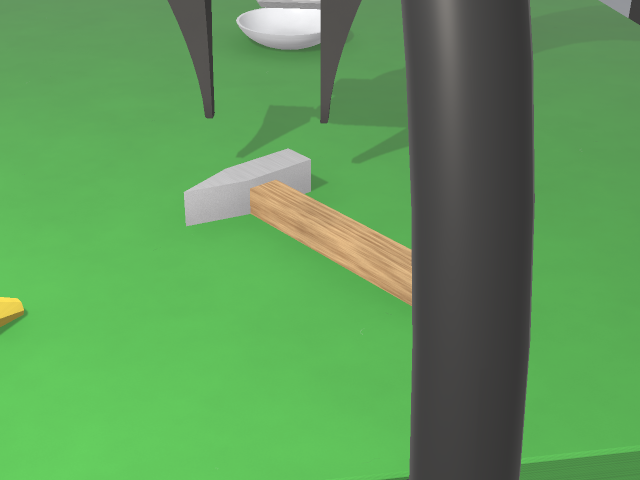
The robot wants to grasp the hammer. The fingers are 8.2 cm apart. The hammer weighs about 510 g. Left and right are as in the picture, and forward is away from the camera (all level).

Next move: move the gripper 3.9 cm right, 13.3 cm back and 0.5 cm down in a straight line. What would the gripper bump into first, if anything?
Nothing
